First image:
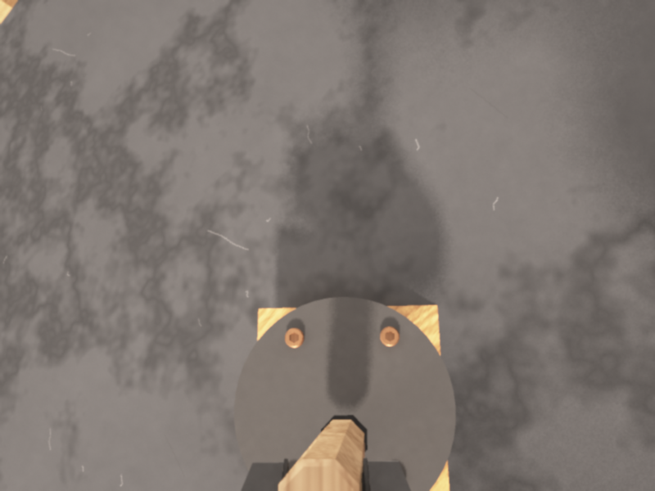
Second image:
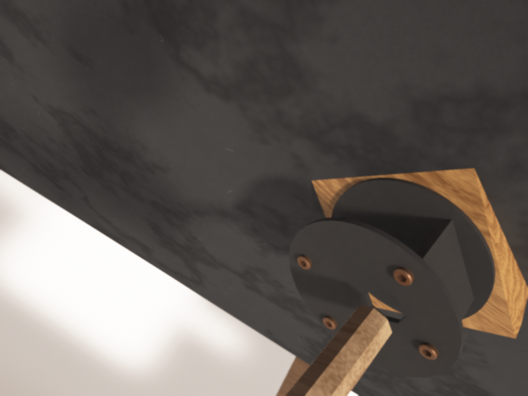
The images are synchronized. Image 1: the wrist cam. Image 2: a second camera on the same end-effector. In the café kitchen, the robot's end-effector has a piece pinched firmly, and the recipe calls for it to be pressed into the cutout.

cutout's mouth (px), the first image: [344, 439]
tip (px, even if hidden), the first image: [342, 443]
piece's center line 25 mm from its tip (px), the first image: [336, 459]
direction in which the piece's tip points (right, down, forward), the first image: [0.07, 0.26, 0.96]
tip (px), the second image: [374, 319]
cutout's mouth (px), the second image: [384, 305]
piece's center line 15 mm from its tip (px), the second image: [348, 353]
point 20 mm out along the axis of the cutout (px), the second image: [352, 348]
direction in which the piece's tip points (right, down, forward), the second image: [0.66, -0.47, 0.58]
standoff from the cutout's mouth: 6.9 mm
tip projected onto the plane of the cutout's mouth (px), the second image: [384, 305]
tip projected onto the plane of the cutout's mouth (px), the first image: [343, 439]
